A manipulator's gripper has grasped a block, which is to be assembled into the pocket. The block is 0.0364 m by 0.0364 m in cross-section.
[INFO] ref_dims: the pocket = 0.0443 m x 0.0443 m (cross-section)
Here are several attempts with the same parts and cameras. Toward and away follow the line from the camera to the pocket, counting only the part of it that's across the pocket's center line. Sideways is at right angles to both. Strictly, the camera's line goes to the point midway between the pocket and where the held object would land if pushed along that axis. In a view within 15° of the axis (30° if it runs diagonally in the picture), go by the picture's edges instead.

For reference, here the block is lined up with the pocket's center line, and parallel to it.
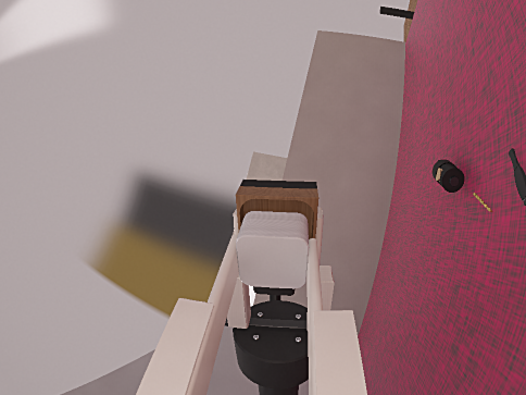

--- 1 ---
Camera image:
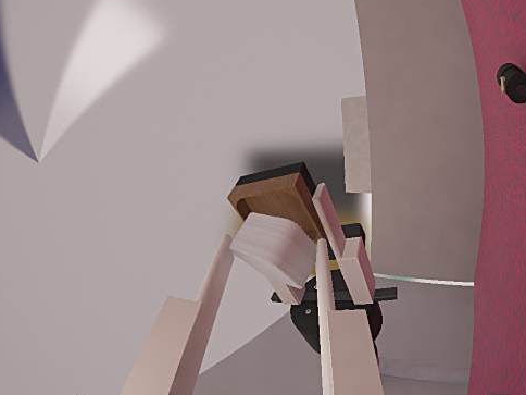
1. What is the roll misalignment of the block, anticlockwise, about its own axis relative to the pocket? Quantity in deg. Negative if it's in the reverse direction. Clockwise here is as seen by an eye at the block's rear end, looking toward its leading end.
1

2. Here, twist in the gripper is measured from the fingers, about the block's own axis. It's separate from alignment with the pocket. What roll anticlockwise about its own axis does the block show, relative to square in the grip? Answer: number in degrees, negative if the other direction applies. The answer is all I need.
33

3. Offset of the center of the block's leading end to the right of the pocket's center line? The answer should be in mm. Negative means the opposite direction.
7.6
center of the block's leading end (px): (285, 232)
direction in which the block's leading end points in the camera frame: [0.45, -0.71, 0.55]

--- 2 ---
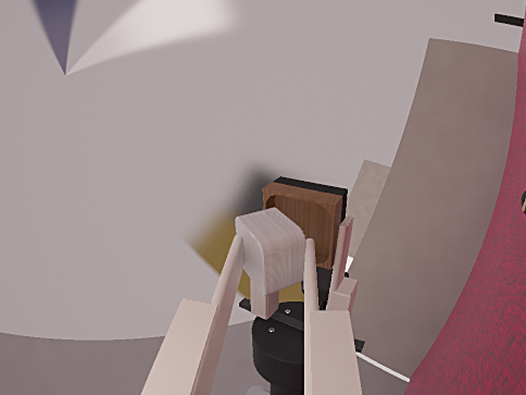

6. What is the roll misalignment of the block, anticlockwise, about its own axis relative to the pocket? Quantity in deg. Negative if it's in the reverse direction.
0

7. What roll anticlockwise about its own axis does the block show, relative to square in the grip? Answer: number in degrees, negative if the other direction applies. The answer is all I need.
2

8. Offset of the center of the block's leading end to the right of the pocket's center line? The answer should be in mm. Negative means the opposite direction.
1.4
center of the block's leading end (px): (287, 243)
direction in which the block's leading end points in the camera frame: [0.85, -0.14, 0.50]
